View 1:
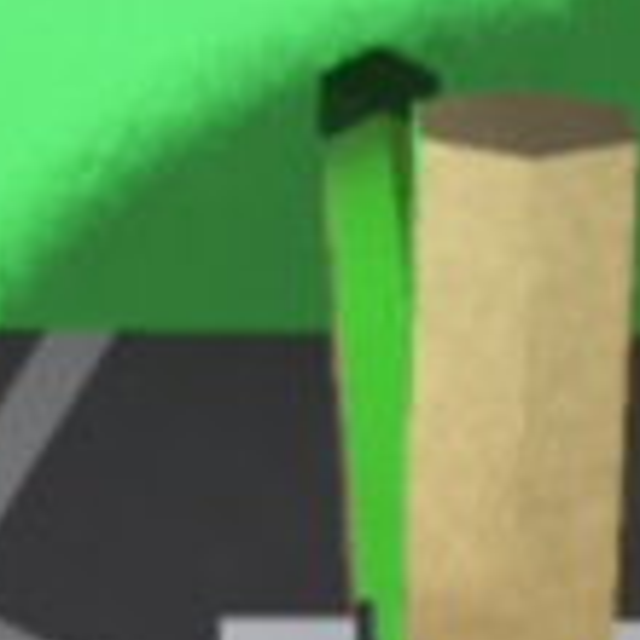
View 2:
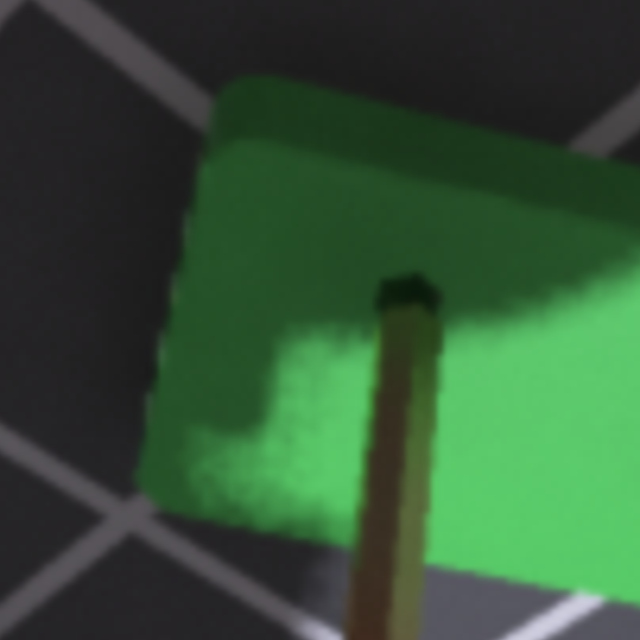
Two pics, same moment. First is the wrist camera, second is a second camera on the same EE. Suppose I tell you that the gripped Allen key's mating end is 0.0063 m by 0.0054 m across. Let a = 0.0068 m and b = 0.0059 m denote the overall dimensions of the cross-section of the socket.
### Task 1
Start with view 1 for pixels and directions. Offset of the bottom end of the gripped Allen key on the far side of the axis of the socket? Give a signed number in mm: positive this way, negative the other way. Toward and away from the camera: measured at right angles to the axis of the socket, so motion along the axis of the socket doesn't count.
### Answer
1
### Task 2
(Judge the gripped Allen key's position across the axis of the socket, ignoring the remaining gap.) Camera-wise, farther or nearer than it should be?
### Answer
Farther
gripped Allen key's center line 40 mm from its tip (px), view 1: x=418, y=501
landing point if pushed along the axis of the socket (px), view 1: x=381, y=130
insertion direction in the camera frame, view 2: [0.01, -0.78, 0.62]
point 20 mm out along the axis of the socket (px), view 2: x=404, y=458
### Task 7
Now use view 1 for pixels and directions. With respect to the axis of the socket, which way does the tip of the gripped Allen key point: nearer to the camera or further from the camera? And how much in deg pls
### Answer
further, 5°
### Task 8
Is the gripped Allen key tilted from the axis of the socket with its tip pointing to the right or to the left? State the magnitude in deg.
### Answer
left, 2°
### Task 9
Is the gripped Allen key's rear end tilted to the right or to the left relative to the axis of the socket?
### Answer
right
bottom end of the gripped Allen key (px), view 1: x=381, y=170
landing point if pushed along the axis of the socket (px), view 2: x=410, y=289
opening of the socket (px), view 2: x=408, y=301
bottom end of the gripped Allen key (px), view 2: x=409, y=326
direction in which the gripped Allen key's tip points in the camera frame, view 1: [-0.10, -0.31, 0.95]
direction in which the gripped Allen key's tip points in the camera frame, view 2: [0.06, -0.83, 0.55]
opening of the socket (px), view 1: x=378, y=105
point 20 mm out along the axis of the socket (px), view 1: x=381, y=281
